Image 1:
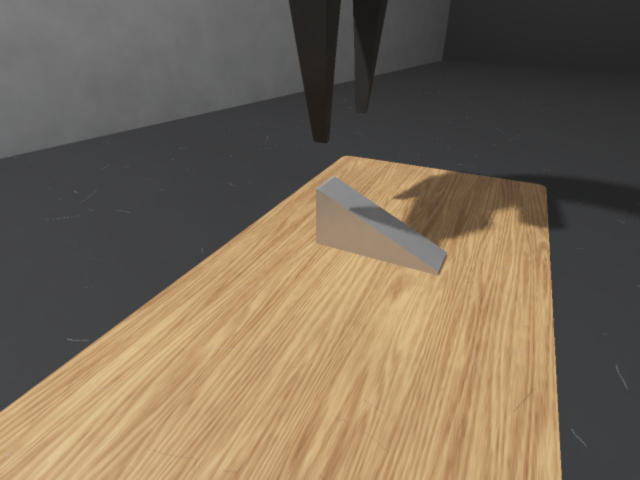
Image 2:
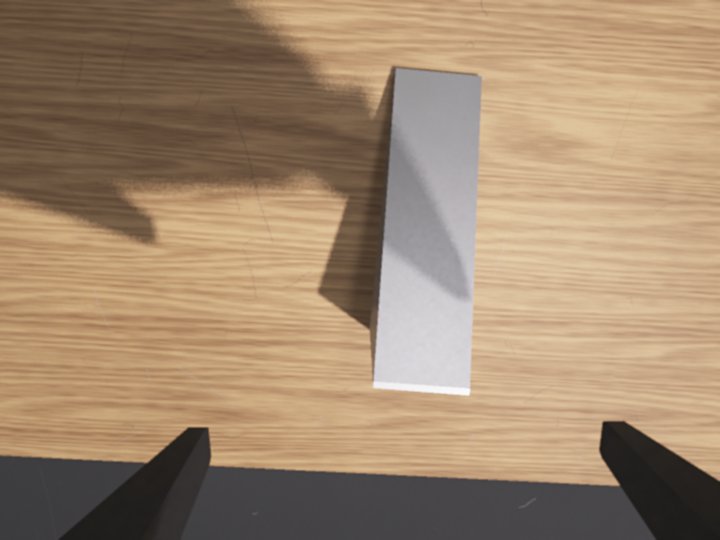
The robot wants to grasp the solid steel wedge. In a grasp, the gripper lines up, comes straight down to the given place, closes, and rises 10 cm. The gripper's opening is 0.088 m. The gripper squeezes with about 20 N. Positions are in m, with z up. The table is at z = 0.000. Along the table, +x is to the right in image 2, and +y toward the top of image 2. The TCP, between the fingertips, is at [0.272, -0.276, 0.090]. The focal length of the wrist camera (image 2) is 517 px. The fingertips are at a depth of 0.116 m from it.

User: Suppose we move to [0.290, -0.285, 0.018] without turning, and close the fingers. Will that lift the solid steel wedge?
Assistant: Yes.
